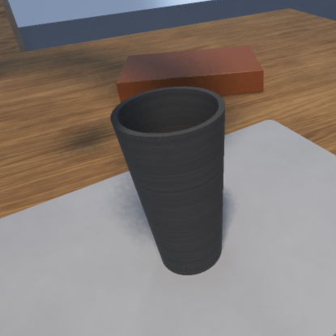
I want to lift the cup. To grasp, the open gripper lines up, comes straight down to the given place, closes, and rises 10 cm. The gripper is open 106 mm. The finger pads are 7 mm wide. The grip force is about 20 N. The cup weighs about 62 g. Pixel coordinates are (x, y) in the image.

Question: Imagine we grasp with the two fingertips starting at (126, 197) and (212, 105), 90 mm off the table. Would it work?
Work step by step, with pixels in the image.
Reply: Way in: clear.
The fingers overlap it by 24 mm from their tips.
Width at the pads: 62 mm
Once gripped, the pads press on it head-on.
Weight: about 62 g
Center of mass: (181, 189), 2 mm horizontally from the middle of where it's gripped
The pads can hold that.
Answer: Yes.
